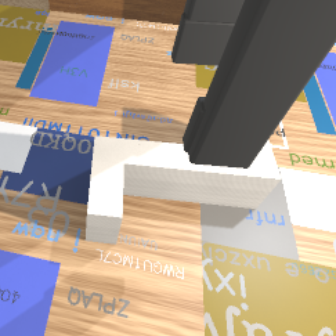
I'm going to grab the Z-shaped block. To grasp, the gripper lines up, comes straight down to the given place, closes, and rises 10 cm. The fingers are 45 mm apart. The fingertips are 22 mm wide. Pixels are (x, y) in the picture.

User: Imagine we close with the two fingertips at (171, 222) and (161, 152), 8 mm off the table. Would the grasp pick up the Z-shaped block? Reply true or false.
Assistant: true
